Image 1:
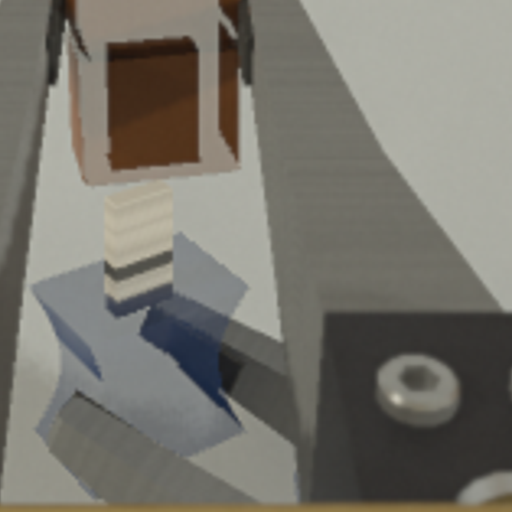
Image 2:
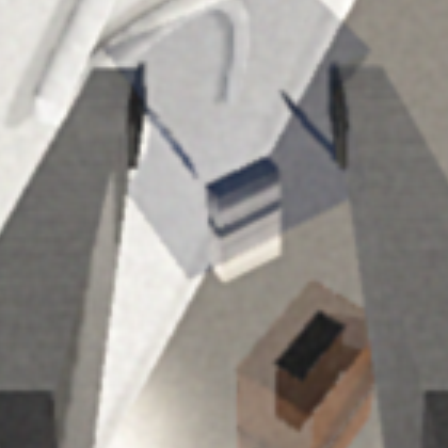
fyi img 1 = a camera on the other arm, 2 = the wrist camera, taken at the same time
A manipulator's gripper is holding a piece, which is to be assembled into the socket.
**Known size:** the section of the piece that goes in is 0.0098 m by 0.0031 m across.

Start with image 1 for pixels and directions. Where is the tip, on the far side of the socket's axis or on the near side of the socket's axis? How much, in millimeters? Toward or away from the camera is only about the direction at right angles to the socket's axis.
Far side, 11.6 mm

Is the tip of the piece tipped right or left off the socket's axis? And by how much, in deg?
Right, 1 deg

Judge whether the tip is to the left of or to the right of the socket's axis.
Left

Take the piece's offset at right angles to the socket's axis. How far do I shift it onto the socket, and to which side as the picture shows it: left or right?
2.2 mm to the right

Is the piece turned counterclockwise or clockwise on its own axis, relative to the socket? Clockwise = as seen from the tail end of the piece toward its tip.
Clockwise

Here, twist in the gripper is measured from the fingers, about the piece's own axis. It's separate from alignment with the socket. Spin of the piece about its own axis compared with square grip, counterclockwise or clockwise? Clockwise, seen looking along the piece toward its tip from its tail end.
Counterclockwise

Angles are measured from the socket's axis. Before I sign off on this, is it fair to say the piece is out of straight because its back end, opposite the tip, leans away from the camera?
Yes

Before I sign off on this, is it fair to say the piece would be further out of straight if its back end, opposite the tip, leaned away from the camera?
Yes
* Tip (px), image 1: (138, 191)
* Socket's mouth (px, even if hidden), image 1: (153, 158)
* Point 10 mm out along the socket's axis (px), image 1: (155, 226)
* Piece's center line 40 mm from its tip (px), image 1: (139, 420)
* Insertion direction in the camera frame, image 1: [-0.02, -0.94, -0.33]
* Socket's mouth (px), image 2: (310, 344)
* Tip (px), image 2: (246, 261)
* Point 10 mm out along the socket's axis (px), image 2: (313, 306)
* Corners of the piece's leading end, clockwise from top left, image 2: (213, 268), (268, 241), (278, 254), (224, 282)
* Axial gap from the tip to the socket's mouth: 10.8 mm
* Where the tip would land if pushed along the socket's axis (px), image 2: (246, 303)
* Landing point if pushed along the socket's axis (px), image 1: (136, 122)
